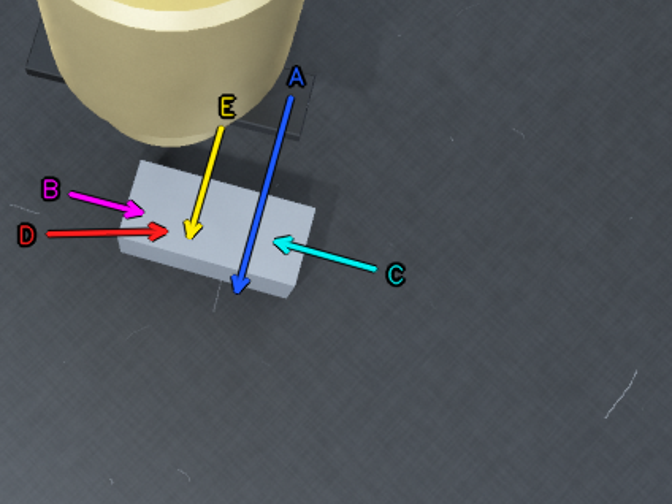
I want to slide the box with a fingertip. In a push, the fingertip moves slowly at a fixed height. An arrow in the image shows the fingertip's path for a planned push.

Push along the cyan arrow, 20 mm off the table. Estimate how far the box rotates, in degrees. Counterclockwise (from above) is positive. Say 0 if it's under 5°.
0
